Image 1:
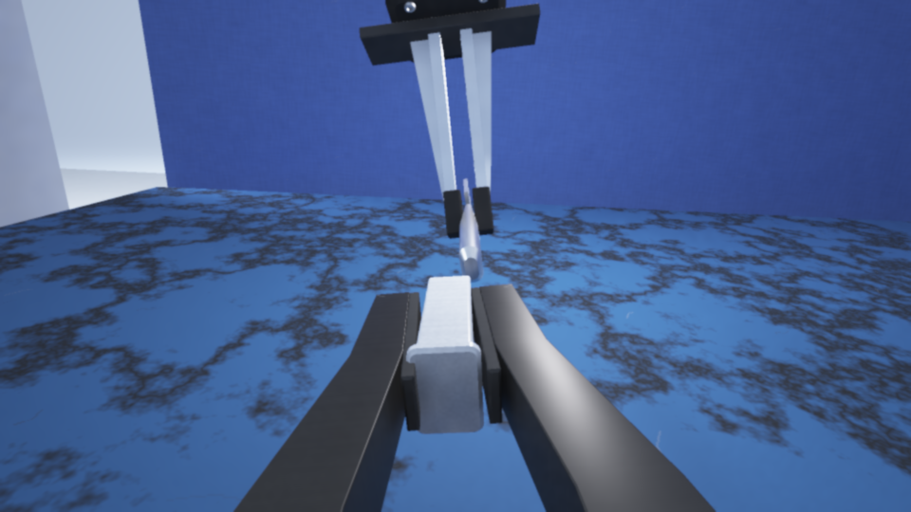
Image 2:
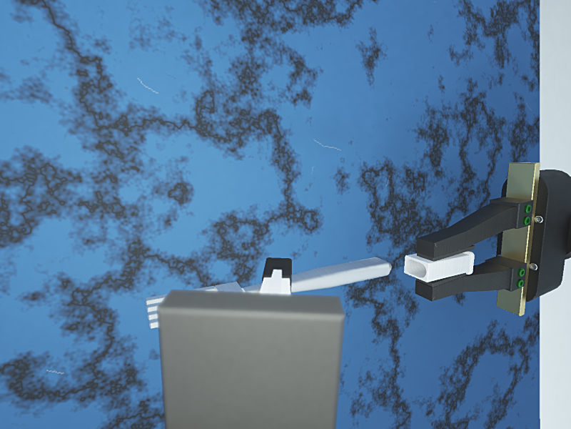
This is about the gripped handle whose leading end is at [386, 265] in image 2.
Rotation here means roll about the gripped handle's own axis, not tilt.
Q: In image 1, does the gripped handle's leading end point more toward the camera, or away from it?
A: toward
